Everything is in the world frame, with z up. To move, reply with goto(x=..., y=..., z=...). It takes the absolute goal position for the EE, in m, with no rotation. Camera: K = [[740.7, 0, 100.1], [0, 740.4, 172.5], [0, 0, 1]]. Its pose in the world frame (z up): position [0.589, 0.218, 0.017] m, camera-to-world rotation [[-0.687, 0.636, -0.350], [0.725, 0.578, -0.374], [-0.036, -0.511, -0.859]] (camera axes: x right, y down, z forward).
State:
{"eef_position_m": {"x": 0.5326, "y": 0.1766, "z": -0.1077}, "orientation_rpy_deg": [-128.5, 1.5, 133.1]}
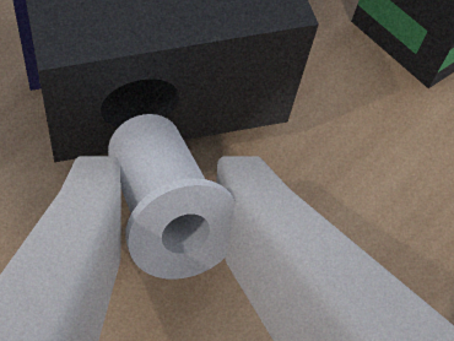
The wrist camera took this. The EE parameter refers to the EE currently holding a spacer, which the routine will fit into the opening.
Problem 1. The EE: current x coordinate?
0.5326
